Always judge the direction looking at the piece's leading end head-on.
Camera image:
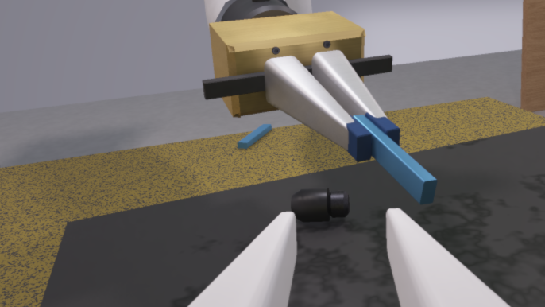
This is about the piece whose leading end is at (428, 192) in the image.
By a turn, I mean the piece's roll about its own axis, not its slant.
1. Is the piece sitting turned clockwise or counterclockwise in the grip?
Clockwise
